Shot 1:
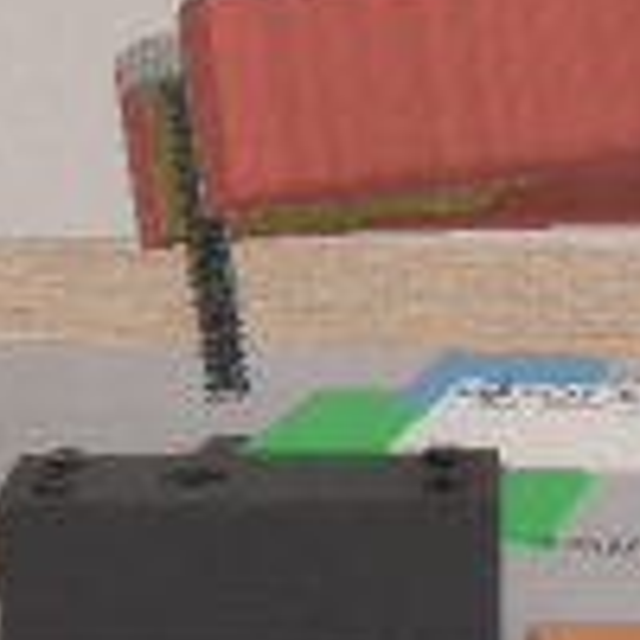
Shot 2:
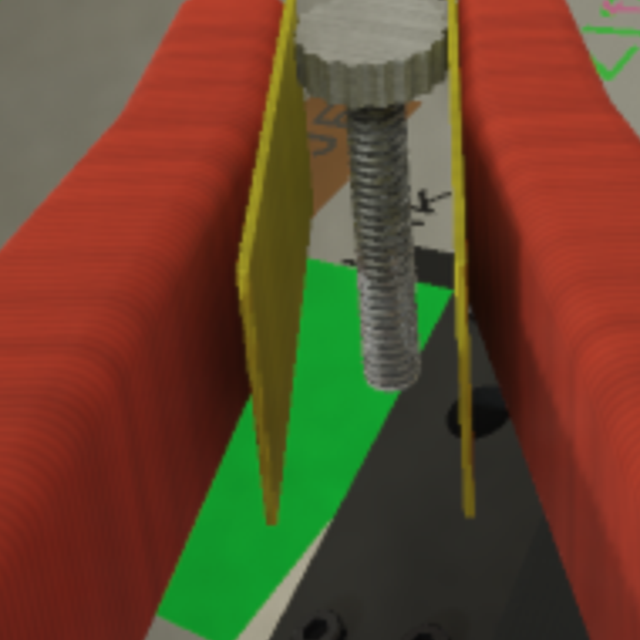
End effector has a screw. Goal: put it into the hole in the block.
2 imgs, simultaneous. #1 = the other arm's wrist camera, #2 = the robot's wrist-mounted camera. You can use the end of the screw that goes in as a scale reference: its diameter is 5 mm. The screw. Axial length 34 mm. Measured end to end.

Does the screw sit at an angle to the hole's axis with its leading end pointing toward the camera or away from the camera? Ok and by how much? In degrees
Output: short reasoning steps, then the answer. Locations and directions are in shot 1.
If it were straight, the screw would be seen about 77° from end-on
It's seen about 93° from end-on
Its upper end leans 93 - 77 = 16° away from the camera, so its leading end points toward the camera
Answer: Toward, 16 deg

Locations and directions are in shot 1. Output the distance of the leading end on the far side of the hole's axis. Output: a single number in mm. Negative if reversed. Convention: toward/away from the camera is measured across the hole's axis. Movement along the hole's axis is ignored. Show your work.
Shot 1: leading end at x=229, y=399, hole at x=194, y=477
Shot 2: leading end at x=392, y=374, hole at x=479, y=412
Let g be the gap along the axis, d the offset away from shot 1's camera, and s the offset to the right in shot 1
s ≈ 3.7 mm
In shot 1 it looks 7.3 mm out along the axis: 0.97 g + 0.25 d = 7.3
In shot 2 it looks -5.6 mm across the axis (right is positive): 0.83 d - 0.55 s = -5.6
Solving: g = 8.6 mm, d = -4.3 mm
Answer: -4.3

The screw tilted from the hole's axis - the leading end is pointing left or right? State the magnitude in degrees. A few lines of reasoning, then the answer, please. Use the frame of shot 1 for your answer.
Leading end at x=229, y=399
10 mm back along its center line: x=215, y=295
If it were straight, that would be at x=226, y=295
The difference has a component of 11.4 px left
At about 10.57 px/mm, that's 11.4 / 10.57 = 1.1 mm
Its upper end leans asin(1.1 / 10) = 6° that way, so its leading end points right
Answer: Right, 6 deg
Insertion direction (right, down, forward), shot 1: [0.05, 0.96, 0.28]
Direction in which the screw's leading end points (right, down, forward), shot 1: [0.14, 0.99, 0.00]
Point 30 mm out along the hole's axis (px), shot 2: x=363, y=148
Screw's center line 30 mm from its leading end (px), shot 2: x=373, y=74
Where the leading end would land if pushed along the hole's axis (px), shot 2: x=425, y=444
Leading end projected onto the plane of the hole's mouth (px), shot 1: x=232, y=486

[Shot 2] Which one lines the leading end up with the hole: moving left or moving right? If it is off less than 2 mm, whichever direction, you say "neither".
Right

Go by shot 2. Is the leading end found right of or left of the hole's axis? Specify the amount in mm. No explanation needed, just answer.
Left, 5.6 mm
